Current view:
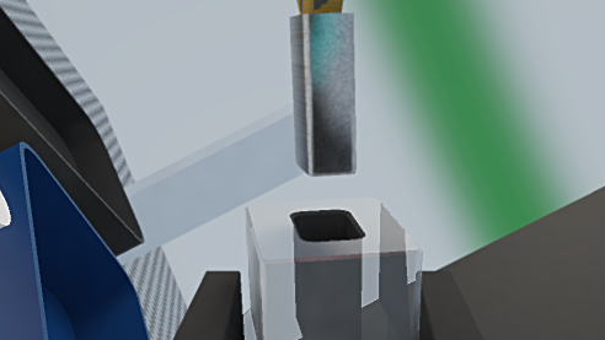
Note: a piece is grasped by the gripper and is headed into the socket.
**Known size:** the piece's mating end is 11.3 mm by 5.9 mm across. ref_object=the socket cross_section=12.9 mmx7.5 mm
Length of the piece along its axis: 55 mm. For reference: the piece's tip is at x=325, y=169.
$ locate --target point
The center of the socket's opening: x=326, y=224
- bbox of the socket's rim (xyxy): [292, 210, 362, 240]
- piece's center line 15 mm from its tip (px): x=320, y=40
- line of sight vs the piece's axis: 81 degrees
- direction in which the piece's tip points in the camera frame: [0.03, 0.93, 0.37]
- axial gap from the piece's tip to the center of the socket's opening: 7.1 mm
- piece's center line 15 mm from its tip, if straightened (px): x=323, y=41
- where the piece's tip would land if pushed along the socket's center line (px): x=325, y=224
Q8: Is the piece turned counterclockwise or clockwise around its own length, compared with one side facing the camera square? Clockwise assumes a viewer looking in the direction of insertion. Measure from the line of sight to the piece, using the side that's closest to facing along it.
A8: counterclockwise
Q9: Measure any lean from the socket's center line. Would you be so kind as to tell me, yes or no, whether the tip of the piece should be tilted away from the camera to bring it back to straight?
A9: Yes
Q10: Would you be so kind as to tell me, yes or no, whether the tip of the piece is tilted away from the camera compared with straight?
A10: No
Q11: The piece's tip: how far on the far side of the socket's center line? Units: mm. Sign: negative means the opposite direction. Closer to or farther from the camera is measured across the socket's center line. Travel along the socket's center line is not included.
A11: 0.2
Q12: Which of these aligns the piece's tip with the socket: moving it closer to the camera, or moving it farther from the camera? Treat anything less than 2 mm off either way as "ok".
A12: ok
